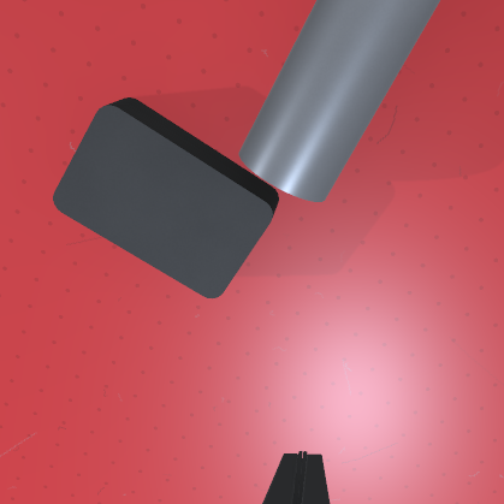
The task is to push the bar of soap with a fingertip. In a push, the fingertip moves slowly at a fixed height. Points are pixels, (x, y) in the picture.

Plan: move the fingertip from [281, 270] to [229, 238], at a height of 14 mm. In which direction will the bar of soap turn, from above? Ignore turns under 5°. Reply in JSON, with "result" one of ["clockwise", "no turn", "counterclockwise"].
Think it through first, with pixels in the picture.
In the picture, it goes mostly left.
The center of mass is at [170, 199].
The push's line passes through the center of mass.
Pushing left, through the center of mass, slides it with almost no turn.
Answer: {"result": "no turn"}
